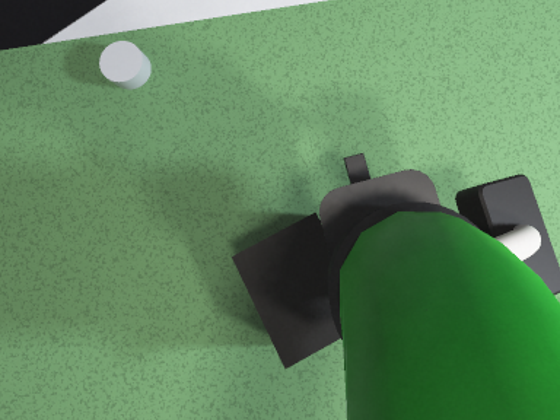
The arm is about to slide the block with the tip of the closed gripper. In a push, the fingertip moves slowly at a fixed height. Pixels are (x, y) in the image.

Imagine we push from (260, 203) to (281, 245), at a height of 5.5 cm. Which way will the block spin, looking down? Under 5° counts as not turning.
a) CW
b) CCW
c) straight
c
